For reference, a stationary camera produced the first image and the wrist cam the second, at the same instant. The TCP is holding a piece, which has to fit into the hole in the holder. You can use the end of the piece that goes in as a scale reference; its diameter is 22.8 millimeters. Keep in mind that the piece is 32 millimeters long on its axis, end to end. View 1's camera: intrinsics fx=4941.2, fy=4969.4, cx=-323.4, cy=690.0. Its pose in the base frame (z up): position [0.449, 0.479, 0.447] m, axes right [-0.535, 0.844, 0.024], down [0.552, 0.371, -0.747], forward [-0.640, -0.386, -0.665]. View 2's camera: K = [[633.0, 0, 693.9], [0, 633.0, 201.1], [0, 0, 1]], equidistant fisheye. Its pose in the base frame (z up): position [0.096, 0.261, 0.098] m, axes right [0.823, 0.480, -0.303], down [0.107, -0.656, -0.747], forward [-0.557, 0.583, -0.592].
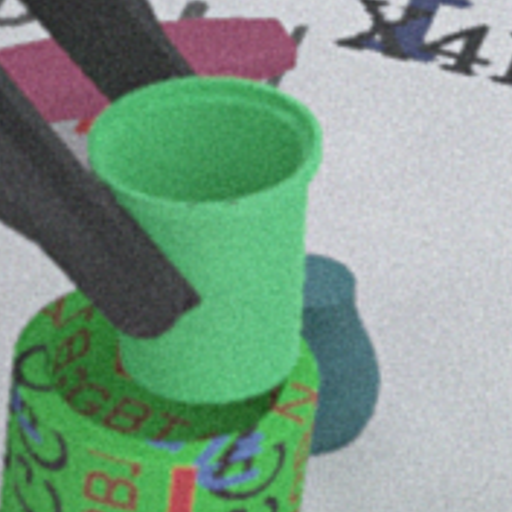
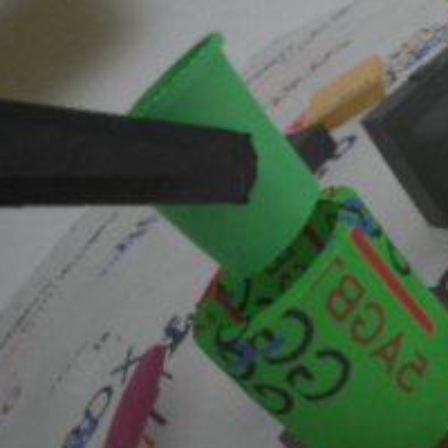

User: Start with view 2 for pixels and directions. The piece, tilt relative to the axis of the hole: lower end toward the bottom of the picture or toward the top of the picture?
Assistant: Up
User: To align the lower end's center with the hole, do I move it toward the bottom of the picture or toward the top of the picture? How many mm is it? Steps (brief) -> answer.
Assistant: Lower end at [273, 226], hole at [269, 260]
Gap along the axis ≈ 3.1 mm
Pushed straight in, it lands at [283, 239]
Its miss has a component of 24.2 px toward the top of the picture
Scale that way ≈ 5.58 px/mm
Offset = 24.2 / 5.58 = 4.3 mm
=> 4.3 mm down
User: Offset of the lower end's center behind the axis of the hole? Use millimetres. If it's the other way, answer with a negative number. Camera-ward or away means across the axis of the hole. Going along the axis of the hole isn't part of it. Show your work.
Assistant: View 2: lower end at [273, 226], hole at [269, 260]
View 1: lower end at [209, 349], hole at [165, 366]
Let g be the gap along the axis, d the offset away from view 2's camera, and s the offset downward in view 2
s ≈ -4.3 mm
In view 2 it looks 3.9 mm out along the axis: 0.94 g + 0.34 d + 0.01 s = 3.9
In view 1 it looks 5.4 mm across the axis (right is positive): 0.52 d - 0.85 s = 5.4
Solving: g = 3.0 mm, d = 3.4 mm
=> 3.4
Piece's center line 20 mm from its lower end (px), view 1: [206, 219]
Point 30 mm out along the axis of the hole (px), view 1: [186, 174]
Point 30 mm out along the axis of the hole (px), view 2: [163, 118]
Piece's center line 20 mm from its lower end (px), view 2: [196, 144]
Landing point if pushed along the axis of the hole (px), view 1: [207, 369]
